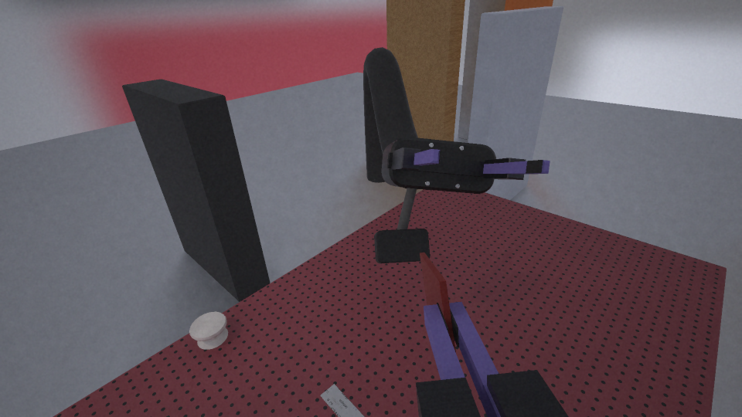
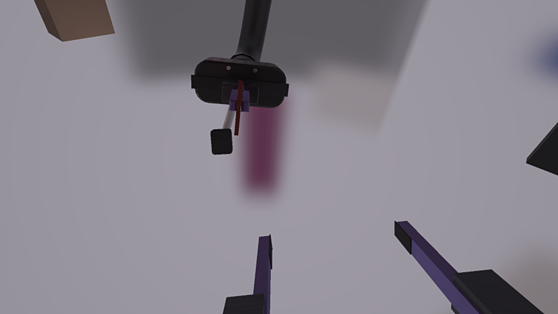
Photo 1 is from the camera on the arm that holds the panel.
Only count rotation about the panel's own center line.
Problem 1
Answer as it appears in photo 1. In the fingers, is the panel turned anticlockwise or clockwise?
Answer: Anticlockwise

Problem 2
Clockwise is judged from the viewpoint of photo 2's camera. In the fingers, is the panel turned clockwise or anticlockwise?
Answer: Clockwise

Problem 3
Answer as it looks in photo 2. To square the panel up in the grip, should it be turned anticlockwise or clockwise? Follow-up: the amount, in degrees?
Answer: 2° anticlockwise

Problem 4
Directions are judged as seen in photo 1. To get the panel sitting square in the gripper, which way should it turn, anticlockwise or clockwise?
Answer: Clockwise
